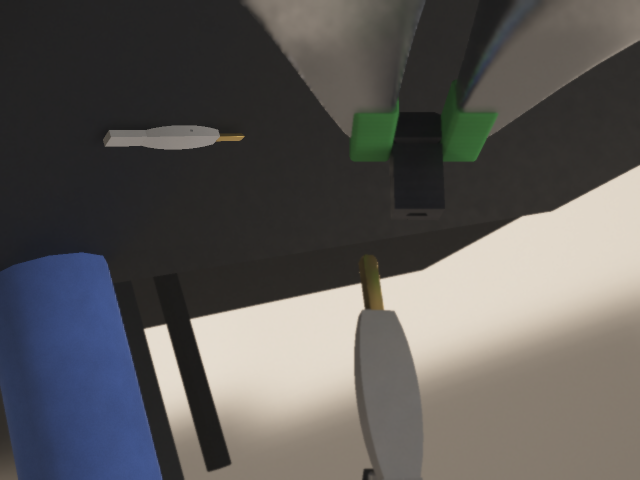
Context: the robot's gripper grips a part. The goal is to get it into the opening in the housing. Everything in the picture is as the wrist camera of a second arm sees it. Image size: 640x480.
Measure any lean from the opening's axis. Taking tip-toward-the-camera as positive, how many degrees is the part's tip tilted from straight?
-18.2 degrees

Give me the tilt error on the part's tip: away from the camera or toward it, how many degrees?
Away from the camera, 18.2°

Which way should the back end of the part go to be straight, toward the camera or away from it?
Away from the camera, by 18.2°.

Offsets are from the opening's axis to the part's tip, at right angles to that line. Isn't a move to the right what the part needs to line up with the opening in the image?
Yes

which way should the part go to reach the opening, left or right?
right

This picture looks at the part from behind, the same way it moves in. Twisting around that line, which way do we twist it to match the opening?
Counterclockwise.

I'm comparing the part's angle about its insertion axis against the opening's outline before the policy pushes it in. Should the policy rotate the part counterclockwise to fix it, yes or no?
Yes.

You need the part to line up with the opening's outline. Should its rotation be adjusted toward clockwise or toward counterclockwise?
It should be adjusted toward counterclockwise.

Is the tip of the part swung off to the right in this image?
No.

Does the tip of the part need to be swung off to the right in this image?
Yes.
